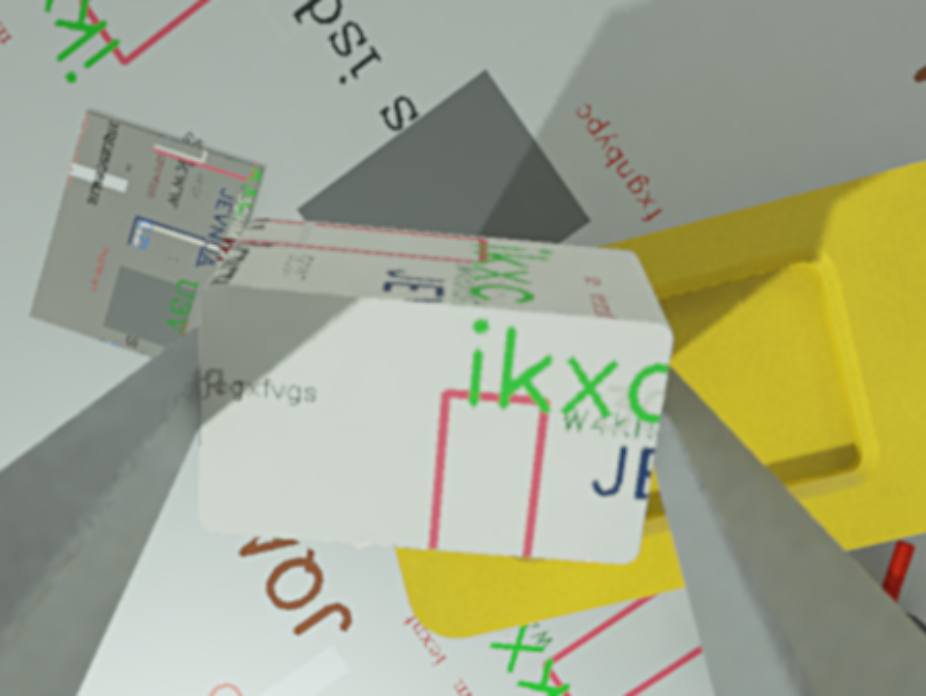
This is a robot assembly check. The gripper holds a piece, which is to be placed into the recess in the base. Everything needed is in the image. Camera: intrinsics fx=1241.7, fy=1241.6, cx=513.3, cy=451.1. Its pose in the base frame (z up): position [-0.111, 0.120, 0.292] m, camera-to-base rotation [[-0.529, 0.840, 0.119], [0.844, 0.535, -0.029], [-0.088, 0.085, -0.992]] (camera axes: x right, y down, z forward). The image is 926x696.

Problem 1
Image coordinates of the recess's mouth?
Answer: (665, 408)
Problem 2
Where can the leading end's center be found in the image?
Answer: (437, 343)
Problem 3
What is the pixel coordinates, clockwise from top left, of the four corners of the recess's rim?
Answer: (465, 348), (819, 257), (869, 469), (517, 553)
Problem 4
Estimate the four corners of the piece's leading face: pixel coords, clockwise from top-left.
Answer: (247, 215), (640, 251), (610, 459), (244, 429)
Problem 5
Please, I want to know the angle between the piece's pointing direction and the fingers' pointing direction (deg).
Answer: 0
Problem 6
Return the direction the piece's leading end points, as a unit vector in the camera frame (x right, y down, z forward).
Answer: [-0.03, -0.40, 0.91]
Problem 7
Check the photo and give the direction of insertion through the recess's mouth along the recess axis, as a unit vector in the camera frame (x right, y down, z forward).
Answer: [0.09, -0.09, 0.99]
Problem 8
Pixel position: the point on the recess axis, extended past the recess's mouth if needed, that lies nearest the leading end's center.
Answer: (669, 414)
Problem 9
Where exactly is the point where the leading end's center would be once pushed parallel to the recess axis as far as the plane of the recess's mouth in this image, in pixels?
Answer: (453, 343)
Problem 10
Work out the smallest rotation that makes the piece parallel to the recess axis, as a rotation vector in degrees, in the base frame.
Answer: [16, -13, 0]
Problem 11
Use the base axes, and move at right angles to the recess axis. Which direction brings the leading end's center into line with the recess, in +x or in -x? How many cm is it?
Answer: 0.87 cm -x
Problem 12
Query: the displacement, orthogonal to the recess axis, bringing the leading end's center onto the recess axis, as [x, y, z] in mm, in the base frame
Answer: [-8.7, 32.0, 0.0]
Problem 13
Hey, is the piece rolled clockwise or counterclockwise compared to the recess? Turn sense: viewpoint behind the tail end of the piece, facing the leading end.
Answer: clockwise
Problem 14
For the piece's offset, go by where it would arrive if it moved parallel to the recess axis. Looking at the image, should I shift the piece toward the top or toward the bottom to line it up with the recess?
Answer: Shift it toward the bottom of the image.
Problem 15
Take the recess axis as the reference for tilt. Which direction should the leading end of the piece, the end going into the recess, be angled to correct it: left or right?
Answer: right
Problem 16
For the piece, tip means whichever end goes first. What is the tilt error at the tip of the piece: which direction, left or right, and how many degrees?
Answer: Left, 6°
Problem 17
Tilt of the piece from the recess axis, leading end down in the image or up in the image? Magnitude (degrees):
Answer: 19° up
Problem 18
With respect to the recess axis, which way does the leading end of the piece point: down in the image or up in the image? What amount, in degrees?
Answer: 19° up
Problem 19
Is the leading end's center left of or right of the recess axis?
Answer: left
